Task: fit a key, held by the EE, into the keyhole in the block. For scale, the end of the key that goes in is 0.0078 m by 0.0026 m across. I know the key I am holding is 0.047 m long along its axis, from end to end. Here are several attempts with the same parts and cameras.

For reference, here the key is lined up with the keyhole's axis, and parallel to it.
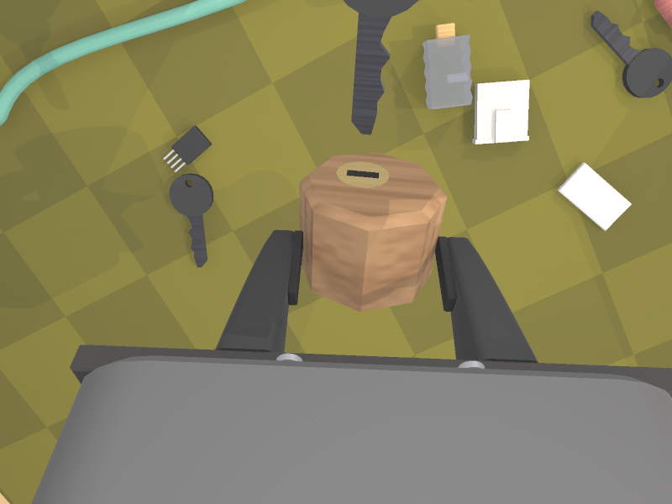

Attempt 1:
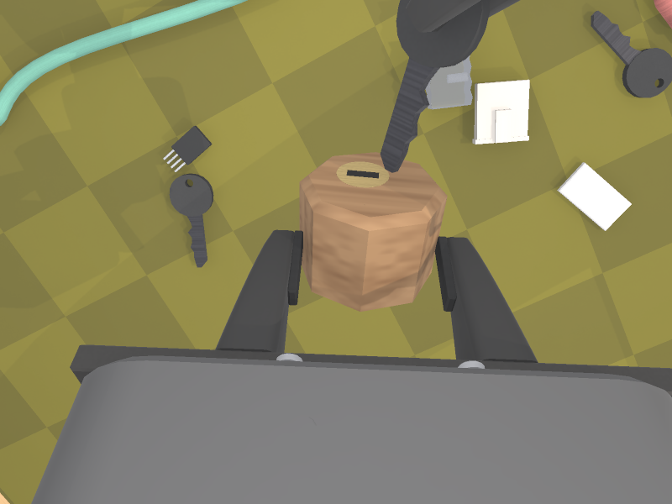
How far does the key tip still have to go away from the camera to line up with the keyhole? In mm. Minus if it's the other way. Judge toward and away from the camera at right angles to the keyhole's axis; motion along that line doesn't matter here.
0.3

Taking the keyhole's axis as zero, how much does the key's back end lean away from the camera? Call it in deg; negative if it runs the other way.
6
